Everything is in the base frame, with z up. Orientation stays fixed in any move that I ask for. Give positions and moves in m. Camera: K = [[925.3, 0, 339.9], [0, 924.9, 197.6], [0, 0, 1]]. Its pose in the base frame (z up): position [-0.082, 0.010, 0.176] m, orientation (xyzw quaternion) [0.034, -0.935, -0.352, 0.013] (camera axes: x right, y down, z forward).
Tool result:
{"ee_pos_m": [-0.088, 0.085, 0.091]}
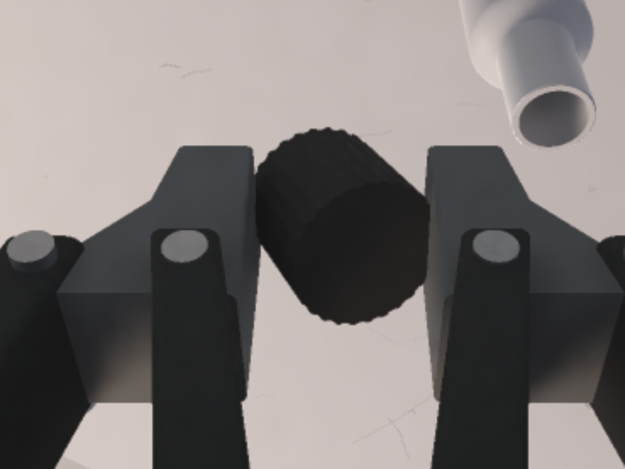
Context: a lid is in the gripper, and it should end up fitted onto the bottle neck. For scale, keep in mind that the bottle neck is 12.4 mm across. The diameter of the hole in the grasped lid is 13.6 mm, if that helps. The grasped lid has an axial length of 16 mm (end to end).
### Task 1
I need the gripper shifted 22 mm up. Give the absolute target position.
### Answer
[-0.088, 0.085, 0.113]
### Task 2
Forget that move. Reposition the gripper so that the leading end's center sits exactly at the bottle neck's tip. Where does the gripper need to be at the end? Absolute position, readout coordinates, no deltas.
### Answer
[-0.122, 0.086, 0.071]
